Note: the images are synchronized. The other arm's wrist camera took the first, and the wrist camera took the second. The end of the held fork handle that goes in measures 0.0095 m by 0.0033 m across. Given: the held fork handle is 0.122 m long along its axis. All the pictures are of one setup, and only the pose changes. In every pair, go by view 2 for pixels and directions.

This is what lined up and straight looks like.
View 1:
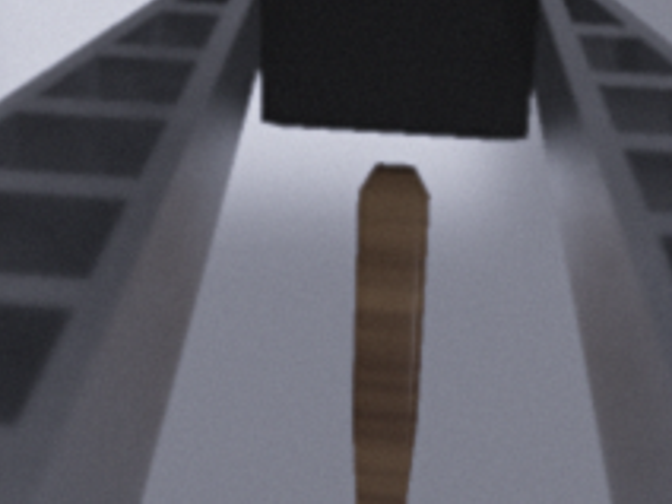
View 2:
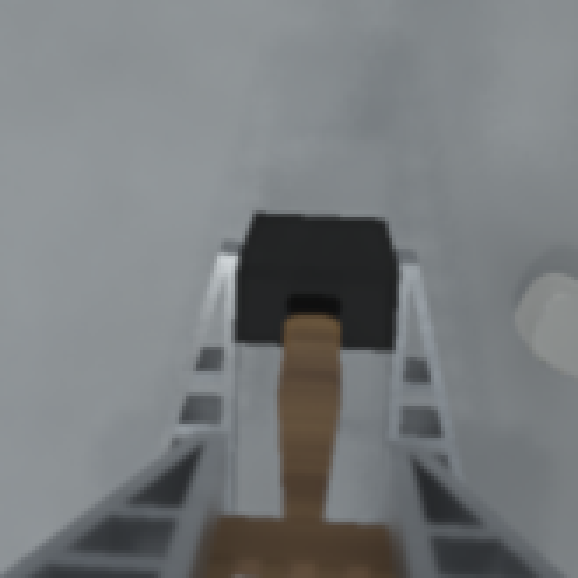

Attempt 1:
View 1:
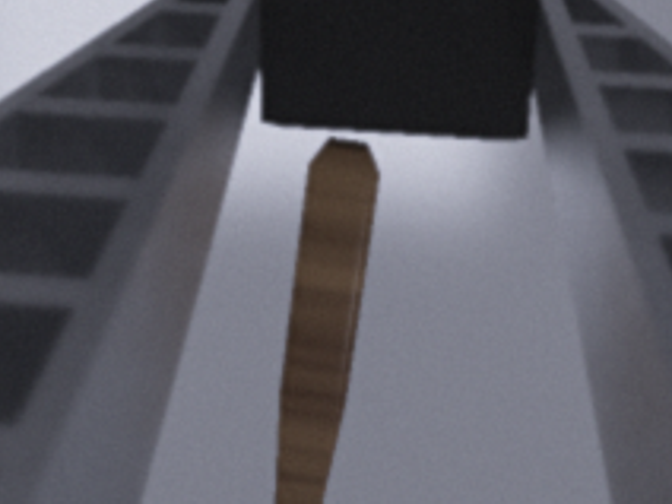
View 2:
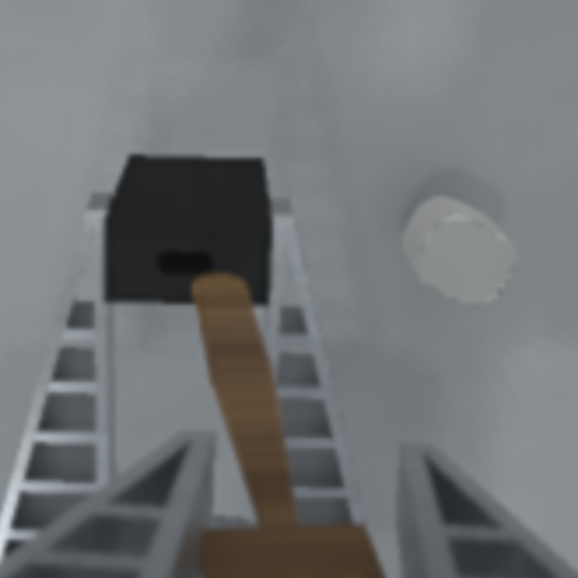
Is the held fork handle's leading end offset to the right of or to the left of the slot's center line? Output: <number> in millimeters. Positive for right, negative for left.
+6.2
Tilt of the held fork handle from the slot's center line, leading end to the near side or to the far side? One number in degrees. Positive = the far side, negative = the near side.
0
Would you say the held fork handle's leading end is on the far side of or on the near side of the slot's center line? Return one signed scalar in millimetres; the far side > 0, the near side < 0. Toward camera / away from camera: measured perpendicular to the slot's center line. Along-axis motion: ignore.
+0.5
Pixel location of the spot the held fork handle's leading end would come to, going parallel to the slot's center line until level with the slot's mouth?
[217, 268]
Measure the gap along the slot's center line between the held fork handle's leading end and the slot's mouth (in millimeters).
6.3 mm

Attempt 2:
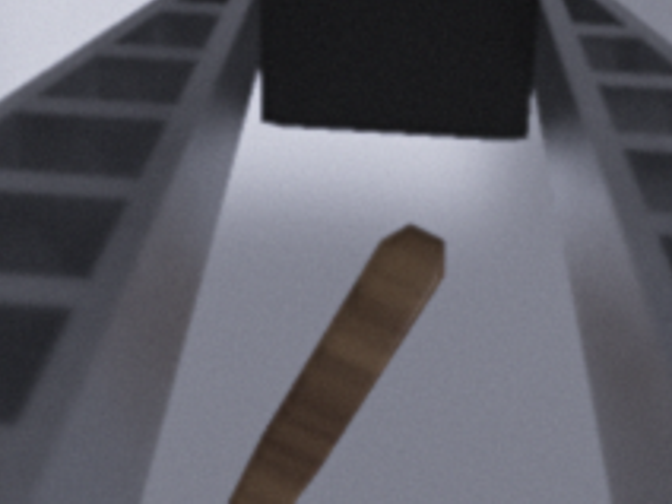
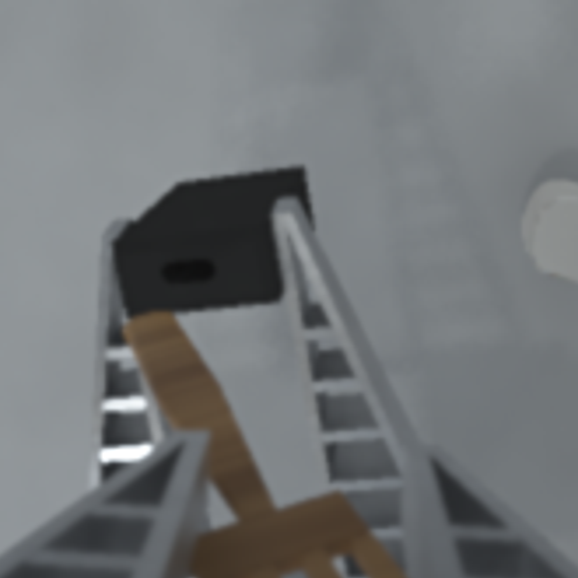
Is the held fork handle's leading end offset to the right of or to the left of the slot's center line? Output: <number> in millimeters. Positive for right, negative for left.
-3.8
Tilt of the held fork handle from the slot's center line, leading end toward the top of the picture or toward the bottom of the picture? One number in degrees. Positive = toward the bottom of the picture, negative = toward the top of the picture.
+4
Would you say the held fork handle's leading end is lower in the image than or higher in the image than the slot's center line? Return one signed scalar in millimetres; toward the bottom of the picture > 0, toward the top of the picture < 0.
+3.9
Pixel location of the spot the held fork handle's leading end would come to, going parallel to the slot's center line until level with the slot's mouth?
[169, 289]
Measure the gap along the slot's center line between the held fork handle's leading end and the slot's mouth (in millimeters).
17.7 mm

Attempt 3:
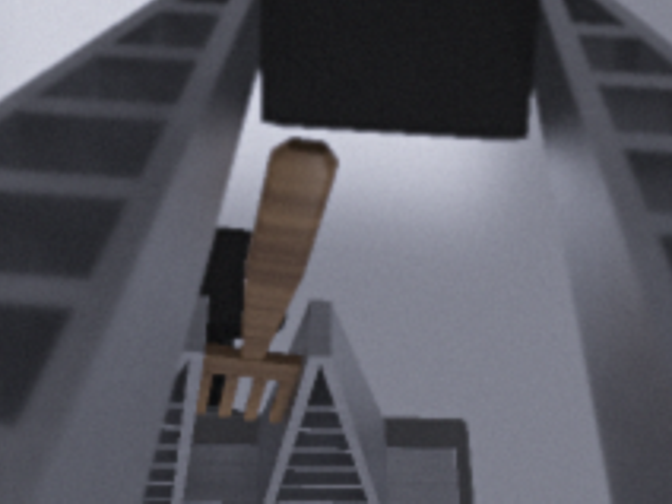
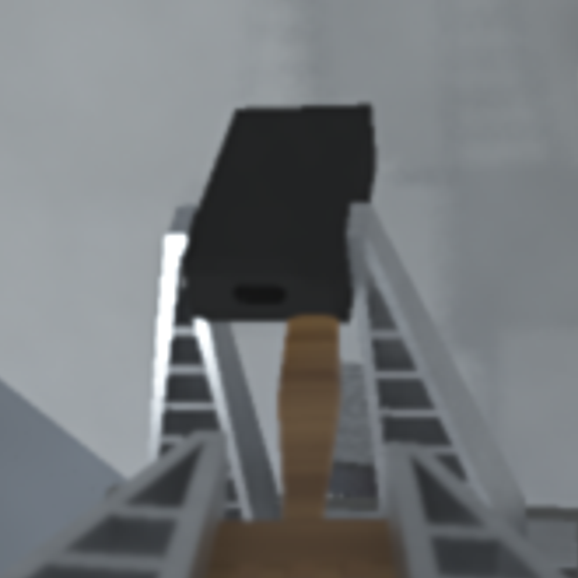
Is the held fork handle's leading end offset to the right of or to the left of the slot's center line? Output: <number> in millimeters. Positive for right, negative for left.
+10.8
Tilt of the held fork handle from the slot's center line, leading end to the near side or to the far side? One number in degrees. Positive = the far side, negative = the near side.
+27
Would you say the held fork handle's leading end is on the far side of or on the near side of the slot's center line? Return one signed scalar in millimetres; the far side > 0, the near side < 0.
-4.2
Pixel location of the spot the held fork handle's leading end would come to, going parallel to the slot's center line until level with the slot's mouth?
[318, 292]
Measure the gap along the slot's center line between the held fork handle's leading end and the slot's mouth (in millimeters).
8.1 mm

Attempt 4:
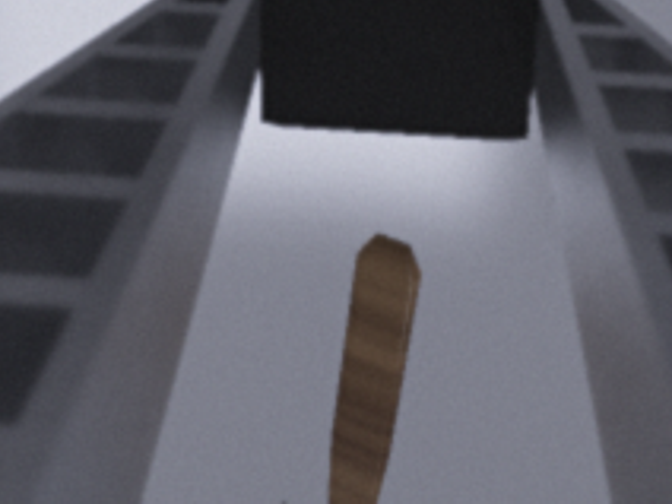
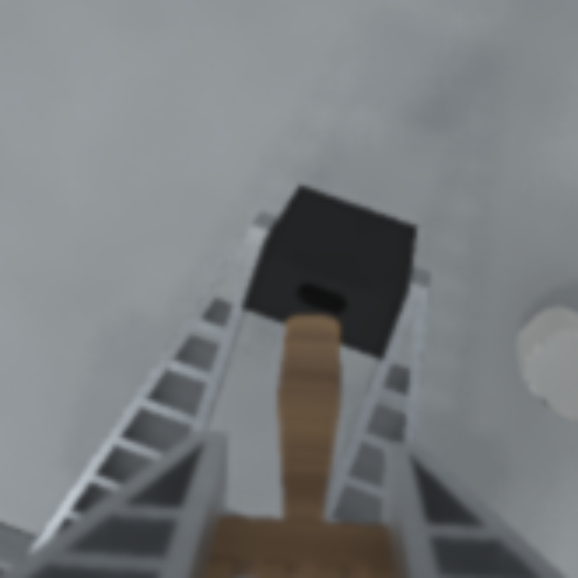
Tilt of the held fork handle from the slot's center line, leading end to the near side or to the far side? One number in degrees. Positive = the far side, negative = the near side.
+5
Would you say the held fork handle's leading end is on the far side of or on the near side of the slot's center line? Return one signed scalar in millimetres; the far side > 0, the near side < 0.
-4.3
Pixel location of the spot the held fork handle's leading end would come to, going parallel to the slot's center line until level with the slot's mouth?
[328, 279]
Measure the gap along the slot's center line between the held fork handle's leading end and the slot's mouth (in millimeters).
26.3 mm

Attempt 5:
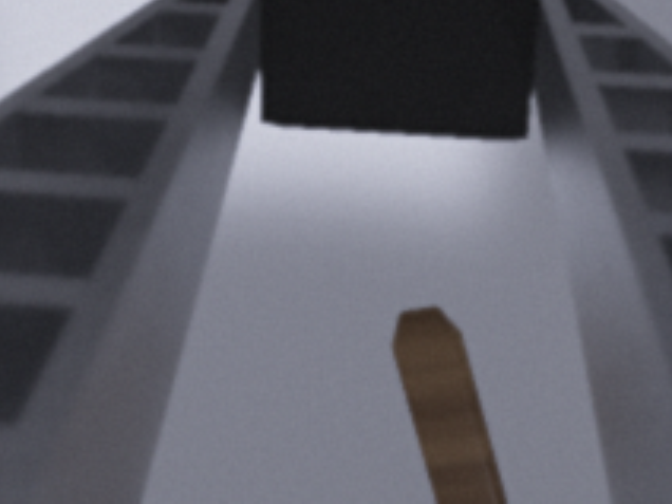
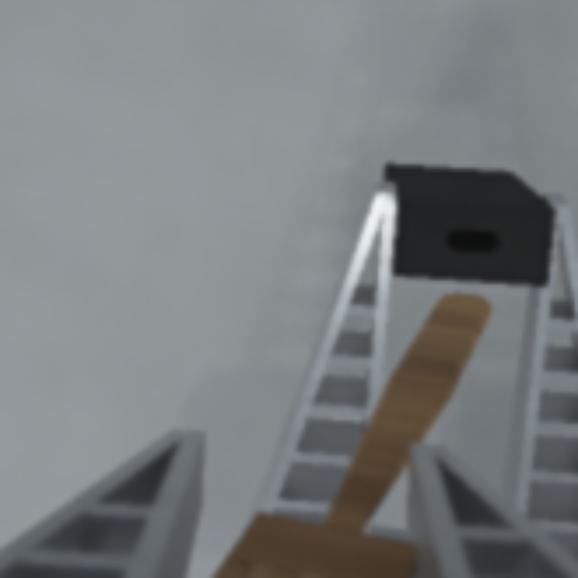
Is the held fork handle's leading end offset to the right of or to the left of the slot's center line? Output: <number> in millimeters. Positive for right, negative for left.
-4.2
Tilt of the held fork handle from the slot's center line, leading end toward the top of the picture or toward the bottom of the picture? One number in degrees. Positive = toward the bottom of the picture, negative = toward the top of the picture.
-4
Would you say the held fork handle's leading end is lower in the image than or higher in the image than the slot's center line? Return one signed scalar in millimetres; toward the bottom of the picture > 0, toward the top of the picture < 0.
+4.8
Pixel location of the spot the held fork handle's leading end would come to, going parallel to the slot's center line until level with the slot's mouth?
[451, 264]
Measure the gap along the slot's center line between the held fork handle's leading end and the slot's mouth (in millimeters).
28.5 mm
